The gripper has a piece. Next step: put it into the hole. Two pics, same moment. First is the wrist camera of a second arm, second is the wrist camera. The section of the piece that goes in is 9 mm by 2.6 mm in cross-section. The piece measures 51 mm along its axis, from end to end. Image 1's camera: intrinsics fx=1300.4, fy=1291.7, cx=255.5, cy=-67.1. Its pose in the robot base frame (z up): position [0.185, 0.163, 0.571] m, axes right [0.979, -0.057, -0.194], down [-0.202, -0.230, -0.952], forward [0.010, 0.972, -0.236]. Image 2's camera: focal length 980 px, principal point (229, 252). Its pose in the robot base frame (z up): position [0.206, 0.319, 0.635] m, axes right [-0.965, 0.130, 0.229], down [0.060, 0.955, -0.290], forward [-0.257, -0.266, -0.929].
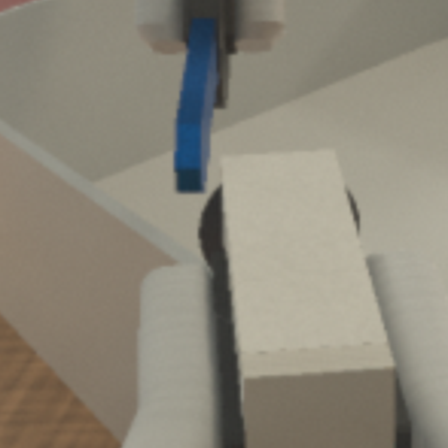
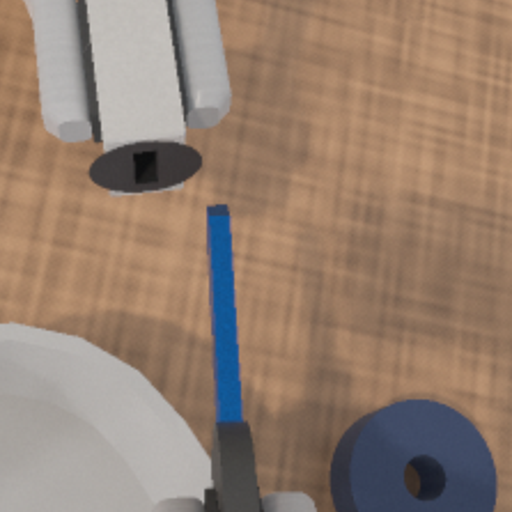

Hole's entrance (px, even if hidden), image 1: (279, 231)
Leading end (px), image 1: (188, 179)
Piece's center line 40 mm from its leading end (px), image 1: (210, 12)
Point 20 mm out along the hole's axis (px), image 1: (262, 132)
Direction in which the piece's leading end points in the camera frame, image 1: [-0.02, 0.35, -0.94]
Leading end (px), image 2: (216, 209)
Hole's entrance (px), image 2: (145, 167)
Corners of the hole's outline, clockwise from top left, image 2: (133, 152), (157, 150), (157, 181), (135, 184)
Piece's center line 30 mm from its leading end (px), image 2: (229, 444)
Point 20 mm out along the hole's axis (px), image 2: (165, 312)
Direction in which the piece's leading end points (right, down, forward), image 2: [-0.06, -0.92, 0.39]
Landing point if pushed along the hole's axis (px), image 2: (208, 155)
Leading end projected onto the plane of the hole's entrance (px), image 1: (190, 221)
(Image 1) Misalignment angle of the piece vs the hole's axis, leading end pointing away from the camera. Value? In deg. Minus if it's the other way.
1.8
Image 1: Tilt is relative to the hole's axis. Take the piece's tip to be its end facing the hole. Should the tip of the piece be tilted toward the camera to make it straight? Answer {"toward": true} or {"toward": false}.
{"toward": true}
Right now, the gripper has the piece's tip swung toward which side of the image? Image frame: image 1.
Left
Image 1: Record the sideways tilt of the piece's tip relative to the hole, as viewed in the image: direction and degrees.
Left, 5.7°
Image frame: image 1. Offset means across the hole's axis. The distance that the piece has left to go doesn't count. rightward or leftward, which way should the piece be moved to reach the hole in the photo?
rightward
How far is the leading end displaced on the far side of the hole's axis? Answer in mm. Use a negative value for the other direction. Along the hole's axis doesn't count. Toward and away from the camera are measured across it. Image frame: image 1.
-2.2
